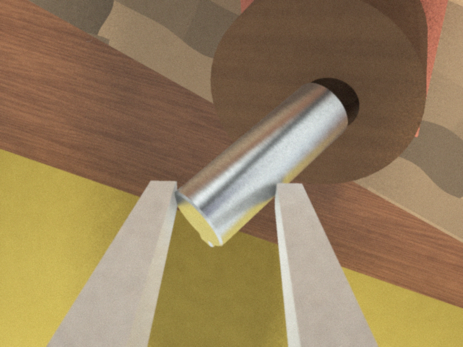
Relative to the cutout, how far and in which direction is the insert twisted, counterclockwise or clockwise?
It's twisted 3° clockwise.

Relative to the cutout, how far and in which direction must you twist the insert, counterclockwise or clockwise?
Twist it 3° counterclockwise.

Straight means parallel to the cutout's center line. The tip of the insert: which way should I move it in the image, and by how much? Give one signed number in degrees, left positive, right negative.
24°

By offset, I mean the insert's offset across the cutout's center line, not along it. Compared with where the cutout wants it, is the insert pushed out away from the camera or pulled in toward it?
Pulled in

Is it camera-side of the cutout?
Yes.

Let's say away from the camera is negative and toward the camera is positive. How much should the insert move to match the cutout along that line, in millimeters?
-5 mm

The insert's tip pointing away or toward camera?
toward

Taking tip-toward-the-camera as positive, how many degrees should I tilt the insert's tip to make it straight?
-21 degrees
